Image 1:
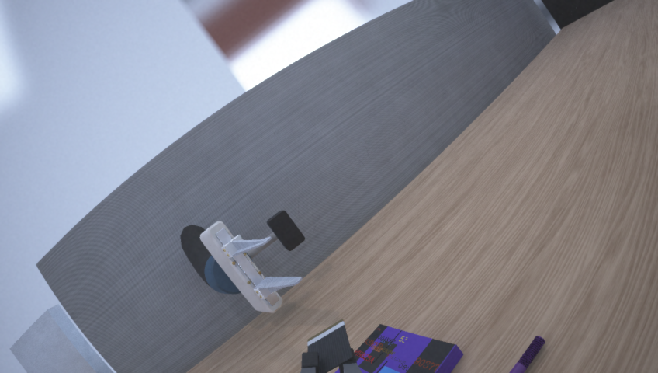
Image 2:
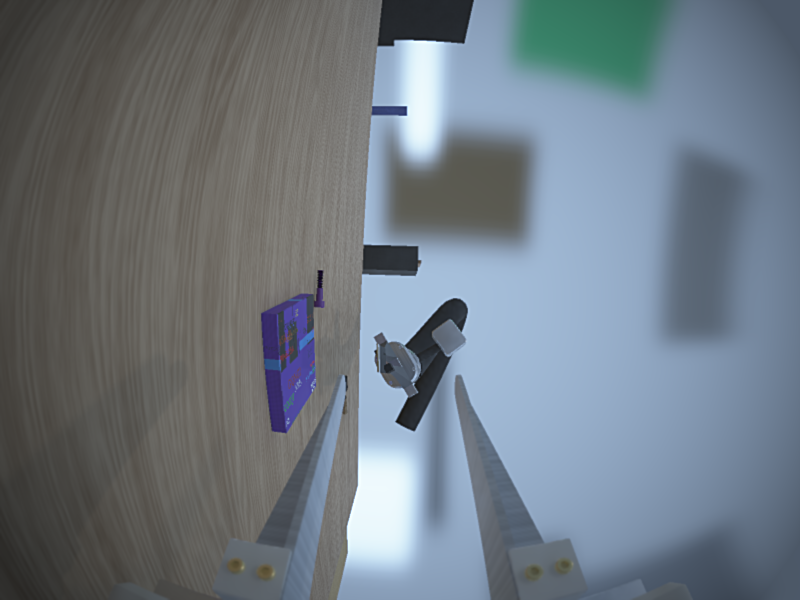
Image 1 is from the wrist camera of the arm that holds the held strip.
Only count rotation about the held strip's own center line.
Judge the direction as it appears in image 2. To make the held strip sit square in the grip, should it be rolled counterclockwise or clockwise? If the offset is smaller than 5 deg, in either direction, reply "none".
Counterclockwise
